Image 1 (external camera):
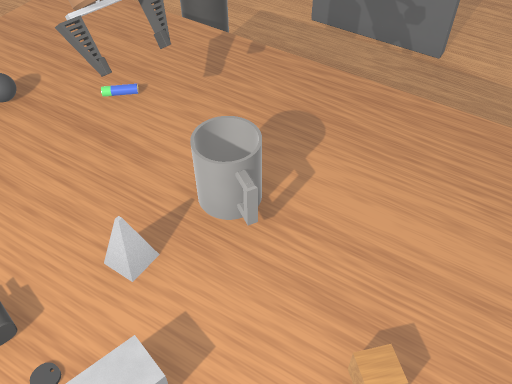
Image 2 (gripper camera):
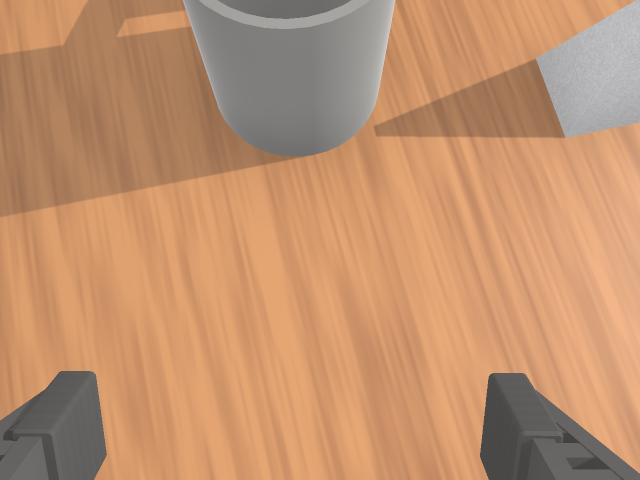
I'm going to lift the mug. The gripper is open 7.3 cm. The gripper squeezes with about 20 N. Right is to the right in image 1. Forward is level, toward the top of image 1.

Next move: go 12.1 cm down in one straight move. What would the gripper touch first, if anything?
The table
